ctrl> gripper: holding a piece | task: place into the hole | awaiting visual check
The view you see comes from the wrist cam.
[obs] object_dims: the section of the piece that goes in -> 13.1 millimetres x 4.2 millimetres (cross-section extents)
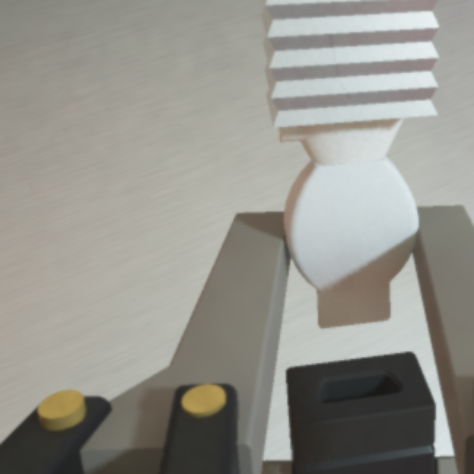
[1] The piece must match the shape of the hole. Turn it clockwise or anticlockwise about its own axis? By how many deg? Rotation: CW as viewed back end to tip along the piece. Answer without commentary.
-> 0°
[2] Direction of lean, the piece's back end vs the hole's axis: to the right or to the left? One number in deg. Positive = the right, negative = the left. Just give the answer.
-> 0
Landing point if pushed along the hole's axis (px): (354, 367)
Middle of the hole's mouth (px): (357, 385)
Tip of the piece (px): (353, 318)
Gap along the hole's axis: 11 mm
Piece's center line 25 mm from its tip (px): (349, 192)
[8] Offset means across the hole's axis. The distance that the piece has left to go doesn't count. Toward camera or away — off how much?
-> 5 mm away from the camera.
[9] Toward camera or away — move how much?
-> 5 mm toward the camera.
